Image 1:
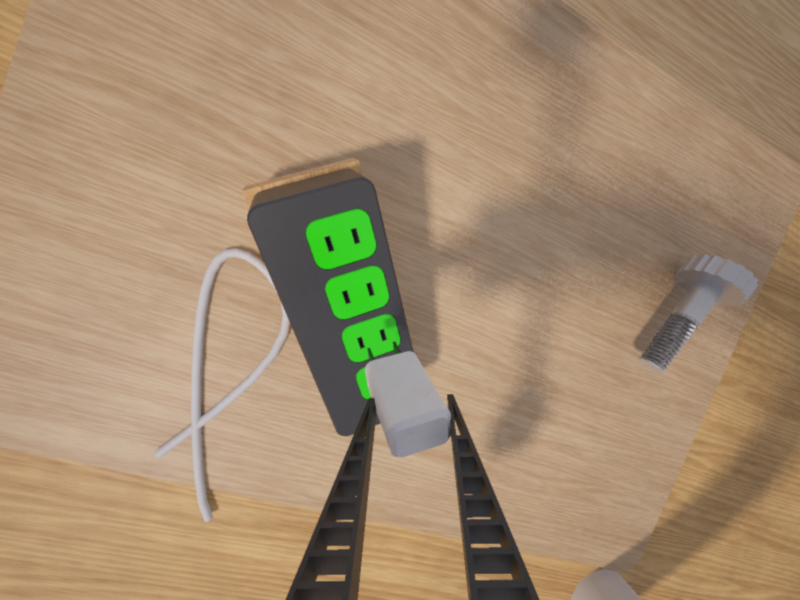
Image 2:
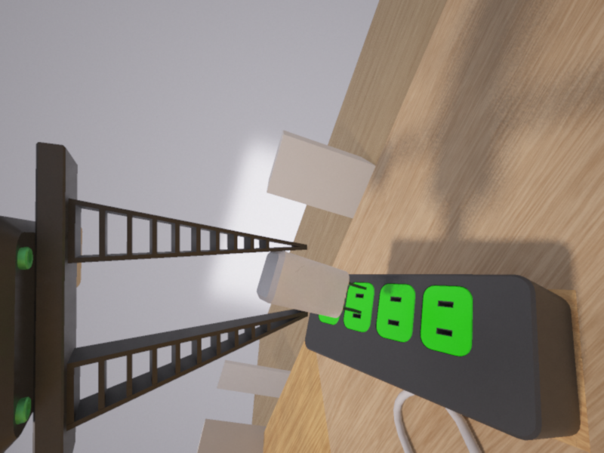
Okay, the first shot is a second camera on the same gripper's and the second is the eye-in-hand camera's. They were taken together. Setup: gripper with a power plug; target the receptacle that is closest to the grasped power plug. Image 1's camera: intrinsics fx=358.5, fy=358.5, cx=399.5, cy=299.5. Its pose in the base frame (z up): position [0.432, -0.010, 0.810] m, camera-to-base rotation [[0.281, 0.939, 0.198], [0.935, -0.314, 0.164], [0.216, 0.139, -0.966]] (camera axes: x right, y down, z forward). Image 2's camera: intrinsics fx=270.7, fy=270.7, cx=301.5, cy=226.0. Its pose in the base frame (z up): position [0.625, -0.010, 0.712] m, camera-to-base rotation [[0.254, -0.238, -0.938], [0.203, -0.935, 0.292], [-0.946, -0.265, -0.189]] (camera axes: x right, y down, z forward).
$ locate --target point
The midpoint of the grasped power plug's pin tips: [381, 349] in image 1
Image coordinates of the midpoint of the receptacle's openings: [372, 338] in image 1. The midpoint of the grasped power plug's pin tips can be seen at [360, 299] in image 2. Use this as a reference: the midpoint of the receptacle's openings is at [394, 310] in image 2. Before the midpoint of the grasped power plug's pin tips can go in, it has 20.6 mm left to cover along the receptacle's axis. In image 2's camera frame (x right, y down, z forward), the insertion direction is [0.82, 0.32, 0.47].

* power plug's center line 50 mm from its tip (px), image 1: [415, 422]
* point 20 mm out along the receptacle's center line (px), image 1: [381, 359]
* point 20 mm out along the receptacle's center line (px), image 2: [369, 303]
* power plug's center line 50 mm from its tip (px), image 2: [281, 277]
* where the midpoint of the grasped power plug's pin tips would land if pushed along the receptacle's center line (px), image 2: [386, 306]
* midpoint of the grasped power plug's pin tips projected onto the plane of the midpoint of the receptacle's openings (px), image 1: [372, 328]
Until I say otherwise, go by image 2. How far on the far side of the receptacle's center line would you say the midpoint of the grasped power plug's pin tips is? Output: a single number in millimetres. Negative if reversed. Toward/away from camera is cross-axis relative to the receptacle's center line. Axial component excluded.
6.2
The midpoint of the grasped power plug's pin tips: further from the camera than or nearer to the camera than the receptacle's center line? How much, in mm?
further, 6.2 mm
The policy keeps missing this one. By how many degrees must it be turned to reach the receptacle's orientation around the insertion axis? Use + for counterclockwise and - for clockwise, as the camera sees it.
6.5°
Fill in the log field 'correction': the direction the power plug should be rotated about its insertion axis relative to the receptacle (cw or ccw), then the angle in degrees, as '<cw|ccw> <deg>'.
ccw 6.5
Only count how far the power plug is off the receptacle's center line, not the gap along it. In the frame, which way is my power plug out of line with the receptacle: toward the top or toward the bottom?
top
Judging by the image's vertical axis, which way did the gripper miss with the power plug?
Up
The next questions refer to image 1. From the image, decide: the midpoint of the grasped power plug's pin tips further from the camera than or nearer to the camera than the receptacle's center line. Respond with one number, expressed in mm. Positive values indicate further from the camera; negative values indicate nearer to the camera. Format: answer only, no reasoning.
-5.9
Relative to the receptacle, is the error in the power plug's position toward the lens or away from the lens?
Toward the lens
